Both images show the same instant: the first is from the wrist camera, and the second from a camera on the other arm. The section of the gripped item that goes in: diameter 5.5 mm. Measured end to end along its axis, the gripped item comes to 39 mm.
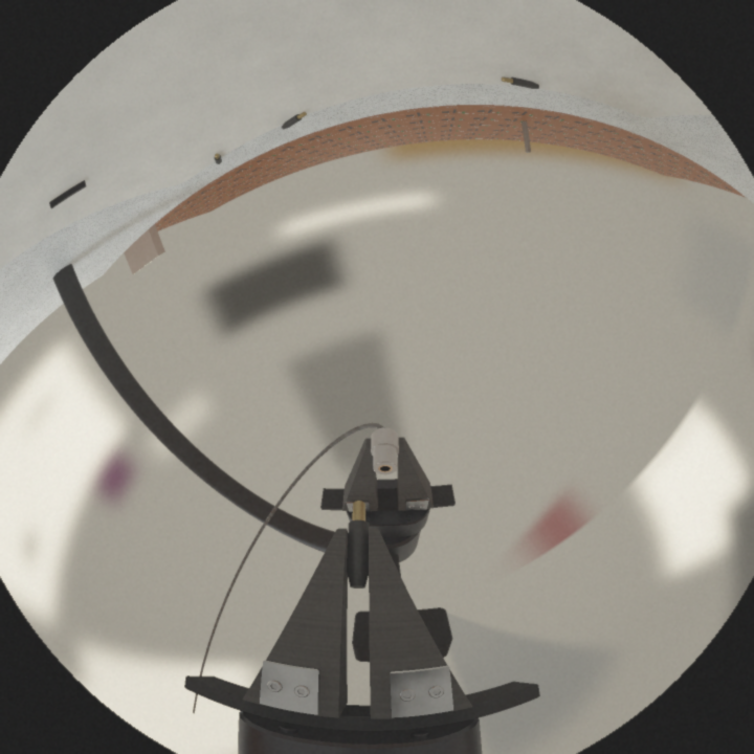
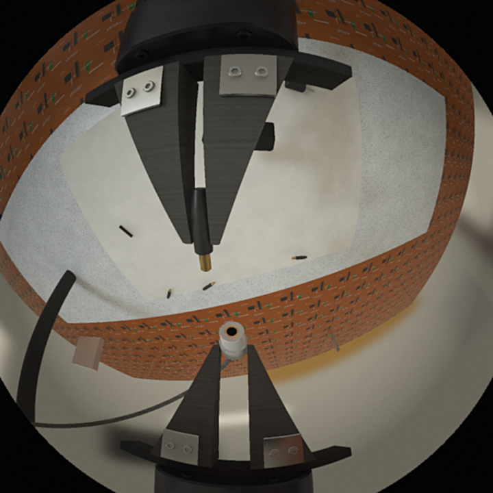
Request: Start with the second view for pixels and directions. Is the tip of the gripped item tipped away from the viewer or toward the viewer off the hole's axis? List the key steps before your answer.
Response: If it were straight, the gripped item would be seen about 51° from end-on
It's seen about 54° from end-on
Its back end leans 54 - 51 = 3° away from the viewer, so its tip points toward the viewer
Answer: toward
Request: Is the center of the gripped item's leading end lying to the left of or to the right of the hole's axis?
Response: left
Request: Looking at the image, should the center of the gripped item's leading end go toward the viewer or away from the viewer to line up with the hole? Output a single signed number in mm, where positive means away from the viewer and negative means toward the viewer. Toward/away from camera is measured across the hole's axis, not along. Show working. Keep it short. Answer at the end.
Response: The second view: tip at (206, 269), hole at (231, 331)
The first view: tip at (359, 502), hole at (385, 468)
Let g be the gap along the axis, d the offset away from the second view's camera, and s the offset to the right in the second view
s ≈ -7.1 mm
In the second view it looks 30.9 mm out along the axis: 0.49 g + 0.87 d + 0.07 s = 30.9
In the first view it looks 15.5 mm out along the axis: 0.83 g - 0.54 d - 0.14 s = 15.5
Solving: g = 30.0 mm, d = 19.2 mm
Answer: -19.2
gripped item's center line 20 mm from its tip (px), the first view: (358, 543)
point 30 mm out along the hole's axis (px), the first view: (385, 517)
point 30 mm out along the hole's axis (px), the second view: (226, 296)
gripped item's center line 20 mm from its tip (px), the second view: (202, 232)
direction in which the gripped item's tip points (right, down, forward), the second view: [-0.03, 0.87, 0.49]
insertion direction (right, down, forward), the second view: [0.00, 0.84, 0.55]
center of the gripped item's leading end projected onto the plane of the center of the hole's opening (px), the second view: (214, 306)
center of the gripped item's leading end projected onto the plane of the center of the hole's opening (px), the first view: (362, 450)
